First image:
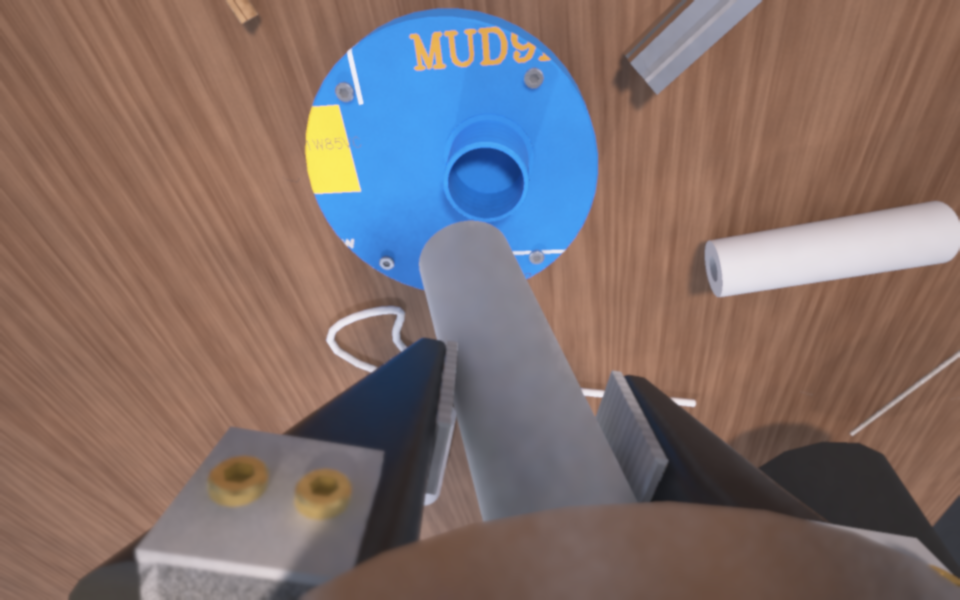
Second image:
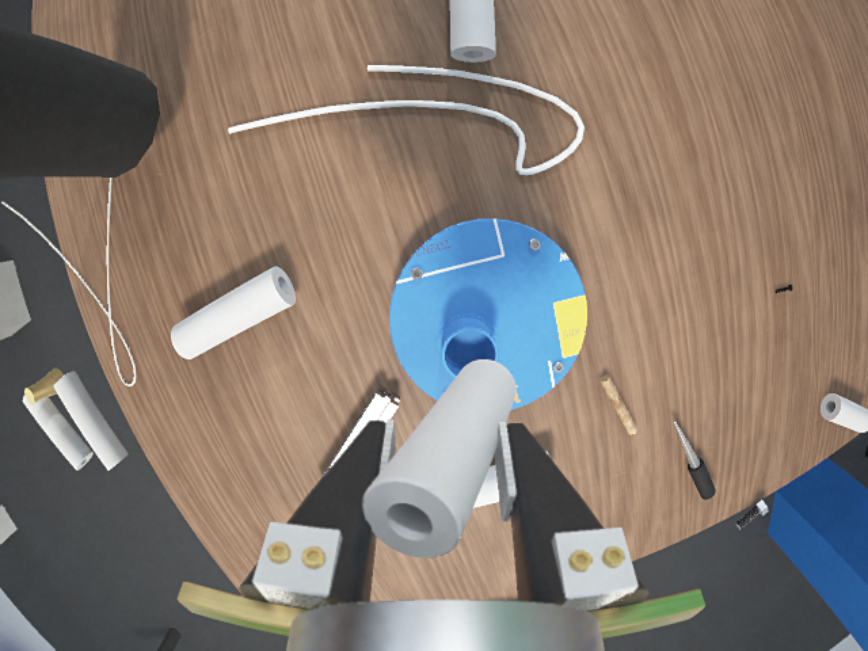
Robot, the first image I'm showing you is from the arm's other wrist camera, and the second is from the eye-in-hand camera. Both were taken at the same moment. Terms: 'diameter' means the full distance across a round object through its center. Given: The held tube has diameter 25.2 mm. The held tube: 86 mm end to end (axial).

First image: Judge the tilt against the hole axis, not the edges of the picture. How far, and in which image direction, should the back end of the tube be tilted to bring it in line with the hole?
18° to the left
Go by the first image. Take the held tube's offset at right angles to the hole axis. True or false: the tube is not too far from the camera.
False
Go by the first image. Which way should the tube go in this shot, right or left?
It should go right.
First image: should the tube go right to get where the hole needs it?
yes
